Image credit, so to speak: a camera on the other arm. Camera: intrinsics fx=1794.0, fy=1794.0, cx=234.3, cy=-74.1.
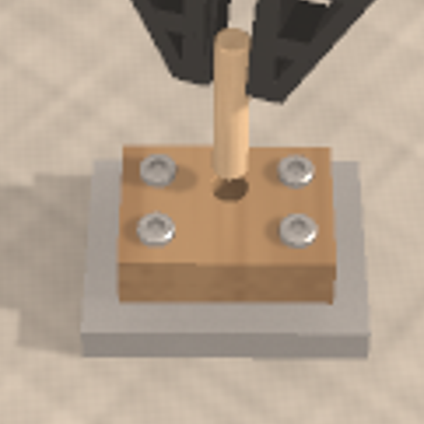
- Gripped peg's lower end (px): (230, 167)
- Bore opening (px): (229, 186)
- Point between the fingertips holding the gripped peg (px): (234, 78)
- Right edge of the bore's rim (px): (247, 187)
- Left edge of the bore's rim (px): (211, 186)
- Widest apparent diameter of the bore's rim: 36 px
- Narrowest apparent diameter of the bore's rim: 28 px
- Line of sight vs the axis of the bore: 39°
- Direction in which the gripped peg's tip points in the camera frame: [-0.02, 0.74, 0.68]
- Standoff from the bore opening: 4 mm
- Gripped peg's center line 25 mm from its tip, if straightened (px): (232, 51)
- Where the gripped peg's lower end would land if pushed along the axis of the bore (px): (229, 186)
